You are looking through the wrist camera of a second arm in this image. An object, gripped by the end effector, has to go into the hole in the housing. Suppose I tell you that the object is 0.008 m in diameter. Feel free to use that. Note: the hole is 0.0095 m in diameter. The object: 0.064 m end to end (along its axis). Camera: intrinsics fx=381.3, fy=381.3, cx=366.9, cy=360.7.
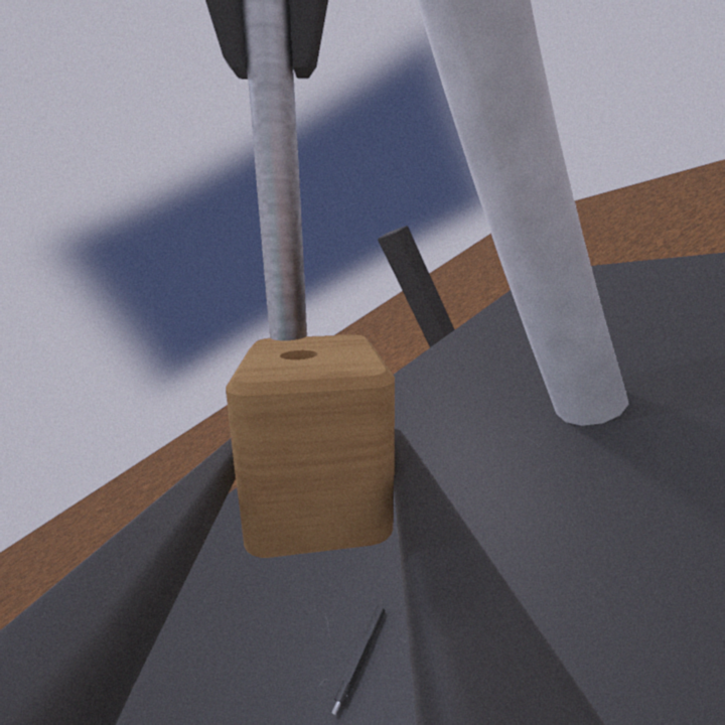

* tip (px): (288, 335)
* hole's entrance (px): (298, 354)
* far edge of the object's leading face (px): (288, 331)
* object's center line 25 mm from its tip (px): (280, 211)
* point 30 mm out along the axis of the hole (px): (291, 229)
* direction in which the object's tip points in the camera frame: [0.00, 0.95, 0.32]
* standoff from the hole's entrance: 7.5 mm
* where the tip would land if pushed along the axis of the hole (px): (291, 369)
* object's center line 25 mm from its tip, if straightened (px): (280, 211)

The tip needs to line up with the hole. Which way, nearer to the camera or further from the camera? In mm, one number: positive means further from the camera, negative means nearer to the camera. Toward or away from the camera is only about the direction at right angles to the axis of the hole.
12.1

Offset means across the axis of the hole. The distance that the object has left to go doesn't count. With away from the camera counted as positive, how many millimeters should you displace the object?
12.1 mm

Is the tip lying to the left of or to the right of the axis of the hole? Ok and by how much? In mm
2.0 mm left

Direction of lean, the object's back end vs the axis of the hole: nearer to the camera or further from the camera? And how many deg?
2.8° nearer

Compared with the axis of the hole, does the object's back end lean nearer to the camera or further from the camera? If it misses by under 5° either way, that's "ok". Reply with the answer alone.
ok
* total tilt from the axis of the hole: 2.8°
